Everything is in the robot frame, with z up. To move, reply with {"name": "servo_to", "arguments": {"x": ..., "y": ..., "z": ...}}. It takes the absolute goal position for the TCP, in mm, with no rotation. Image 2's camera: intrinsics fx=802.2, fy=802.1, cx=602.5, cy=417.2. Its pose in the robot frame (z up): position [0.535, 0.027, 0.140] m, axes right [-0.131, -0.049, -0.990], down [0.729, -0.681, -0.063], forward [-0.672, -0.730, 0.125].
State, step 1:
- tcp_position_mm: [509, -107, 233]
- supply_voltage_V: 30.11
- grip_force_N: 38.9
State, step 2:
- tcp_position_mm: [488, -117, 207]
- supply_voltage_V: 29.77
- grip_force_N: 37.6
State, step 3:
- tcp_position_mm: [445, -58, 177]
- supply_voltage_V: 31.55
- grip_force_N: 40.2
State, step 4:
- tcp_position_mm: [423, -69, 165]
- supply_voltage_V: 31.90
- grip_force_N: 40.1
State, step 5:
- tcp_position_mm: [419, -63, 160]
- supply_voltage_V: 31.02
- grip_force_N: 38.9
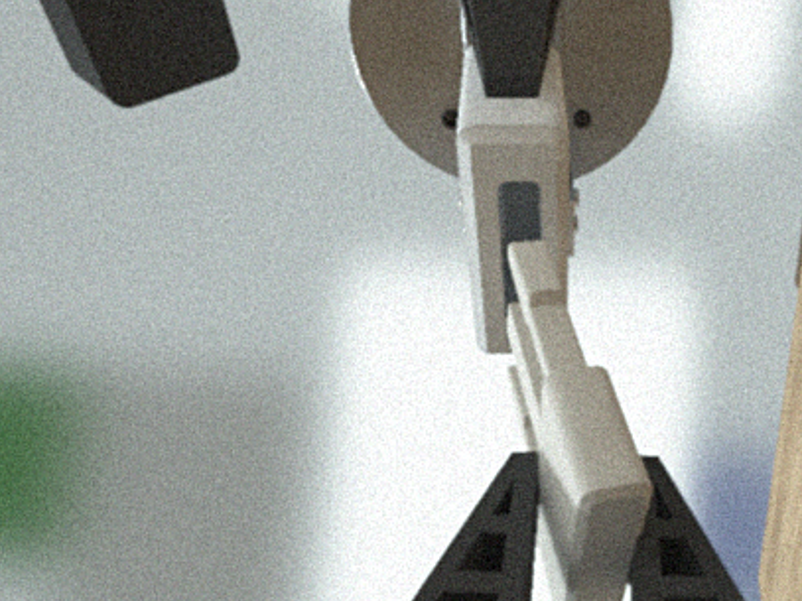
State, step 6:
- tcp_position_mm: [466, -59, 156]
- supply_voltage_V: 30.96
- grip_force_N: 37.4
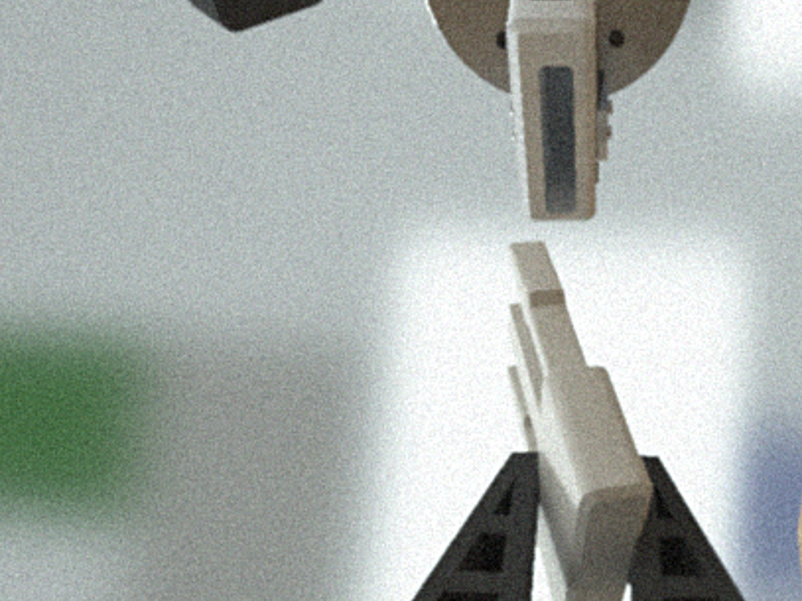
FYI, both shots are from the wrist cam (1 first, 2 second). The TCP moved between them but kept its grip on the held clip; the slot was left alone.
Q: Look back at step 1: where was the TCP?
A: [509, -107, 233]

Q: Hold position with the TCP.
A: {"name": "servo_to", "arguments": {"x": 466, "y": -59, "z": 156}}
